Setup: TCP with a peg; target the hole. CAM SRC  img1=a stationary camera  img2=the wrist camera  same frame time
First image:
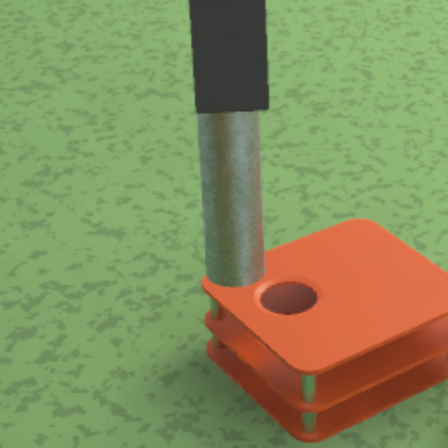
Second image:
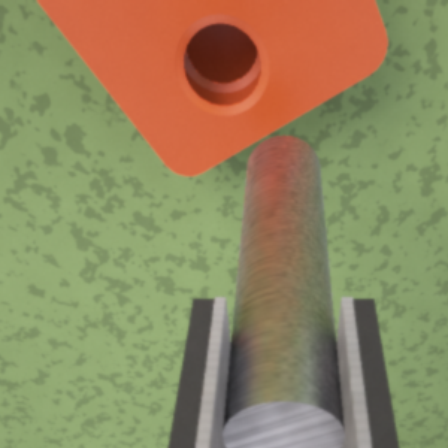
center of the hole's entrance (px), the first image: (288, 295)
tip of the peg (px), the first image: (236, 273)
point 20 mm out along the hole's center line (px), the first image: (287, 244)
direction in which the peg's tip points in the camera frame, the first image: [-0.02, 0.91, 0.41]
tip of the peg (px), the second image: (283, 171)
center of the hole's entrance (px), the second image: (222, 68)
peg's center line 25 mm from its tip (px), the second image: (283, 230)
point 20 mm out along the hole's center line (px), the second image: (223, 103)
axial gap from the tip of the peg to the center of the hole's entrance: 19.2 mm
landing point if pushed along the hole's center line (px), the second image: (277, 135)
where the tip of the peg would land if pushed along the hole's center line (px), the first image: (238, 323)
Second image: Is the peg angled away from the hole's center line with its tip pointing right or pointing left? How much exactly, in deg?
5° right
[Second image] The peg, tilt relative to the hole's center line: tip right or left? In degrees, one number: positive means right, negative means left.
+5
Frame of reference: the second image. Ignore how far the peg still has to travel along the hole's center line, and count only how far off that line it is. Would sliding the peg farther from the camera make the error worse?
Yes
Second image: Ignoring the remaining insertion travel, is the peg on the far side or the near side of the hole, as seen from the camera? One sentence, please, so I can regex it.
It is on the far side.
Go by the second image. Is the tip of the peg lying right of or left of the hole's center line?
right
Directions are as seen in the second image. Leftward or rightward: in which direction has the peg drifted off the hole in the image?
Rightward
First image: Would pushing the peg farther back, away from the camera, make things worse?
No
